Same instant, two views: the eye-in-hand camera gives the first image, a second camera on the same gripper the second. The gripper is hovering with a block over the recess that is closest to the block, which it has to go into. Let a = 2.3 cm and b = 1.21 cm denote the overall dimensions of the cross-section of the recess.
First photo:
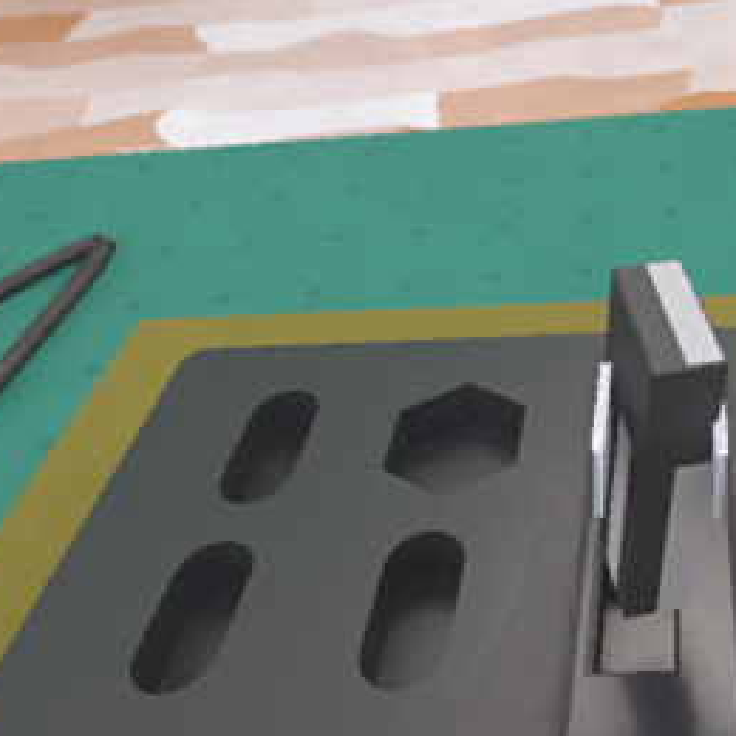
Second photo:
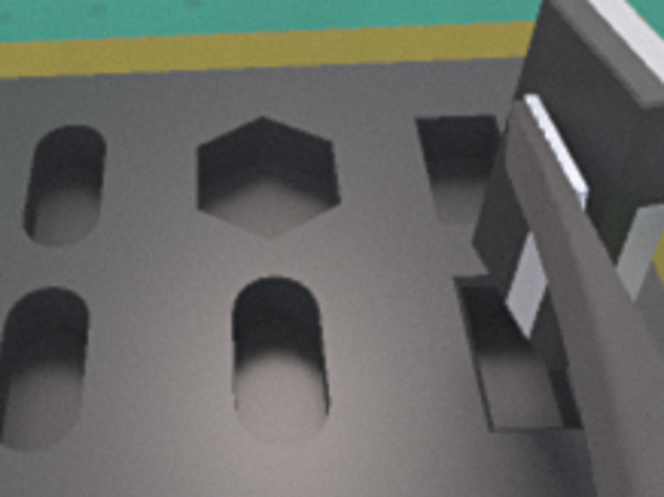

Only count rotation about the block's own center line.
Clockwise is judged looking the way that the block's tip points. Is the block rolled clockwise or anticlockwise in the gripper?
Anticlockwise
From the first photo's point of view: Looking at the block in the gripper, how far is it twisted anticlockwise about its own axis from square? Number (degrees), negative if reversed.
16
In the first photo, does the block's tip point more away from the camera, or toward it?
Away
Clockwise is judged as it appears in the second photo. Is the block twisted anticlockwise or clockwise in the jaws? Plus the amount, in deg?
Anticlockwise, 16 degrees
